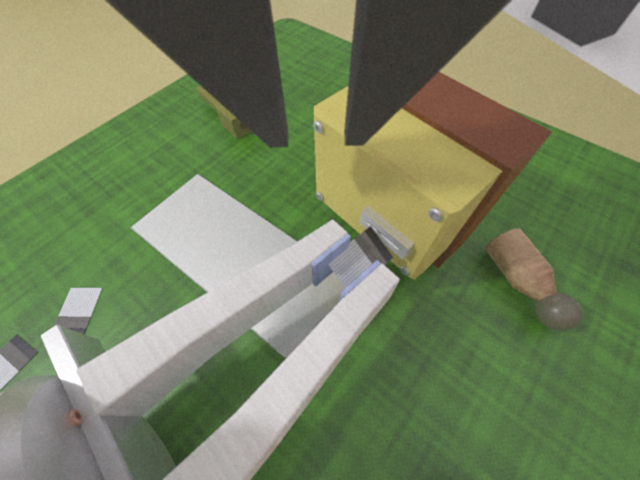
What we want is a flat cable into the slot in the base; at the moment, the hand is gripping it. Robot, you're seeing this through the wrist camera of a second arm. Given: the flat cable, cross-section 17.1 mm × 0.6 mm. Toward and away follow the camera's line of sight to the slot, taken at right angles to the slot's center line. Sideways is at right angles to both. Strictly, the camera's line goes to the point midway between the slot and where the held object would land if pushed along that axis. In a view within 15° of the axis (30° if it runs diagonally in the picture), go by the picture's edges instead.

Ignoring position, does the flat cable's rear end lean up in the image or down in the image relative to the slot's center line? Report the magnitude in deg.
0°
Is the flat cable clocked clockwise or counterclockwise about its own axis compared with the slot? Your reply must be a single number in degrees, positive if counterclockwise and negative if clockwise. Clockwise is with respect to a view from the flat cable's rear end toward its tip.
-30
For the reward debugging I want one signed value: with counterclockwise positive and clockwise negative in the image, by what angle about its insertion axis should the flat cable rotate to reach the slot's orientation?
30°
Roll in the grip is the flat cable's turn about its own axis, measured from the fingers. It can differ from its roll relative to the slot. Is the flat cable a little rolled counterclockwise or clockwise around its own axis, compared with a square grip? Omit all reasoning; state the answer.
clockwise
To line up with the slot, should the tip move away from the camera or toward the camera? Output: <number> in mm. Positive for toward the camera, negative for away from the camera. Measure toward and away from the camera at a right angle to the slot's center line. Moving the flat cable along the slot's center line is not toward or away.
0
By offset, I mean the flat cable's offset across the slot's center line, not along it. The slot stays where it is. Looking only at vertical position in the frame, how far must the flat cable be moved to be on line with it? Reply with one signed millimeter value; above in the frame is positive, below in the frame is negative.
+2 mm
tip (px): (381, 241)
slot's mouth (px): (382, 235)
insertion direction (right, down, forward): [0.74, -0.59, 0.33]
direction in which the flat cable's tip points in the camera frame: [0.74, -0.59, 0.33]
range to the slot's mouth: 13.8 cm
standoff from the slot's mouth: 2 mm
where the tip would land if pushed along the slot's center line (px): (385, 238)
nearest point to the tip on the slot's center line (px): (378, 238)
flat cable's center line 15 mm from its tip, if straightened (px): (357, 262)
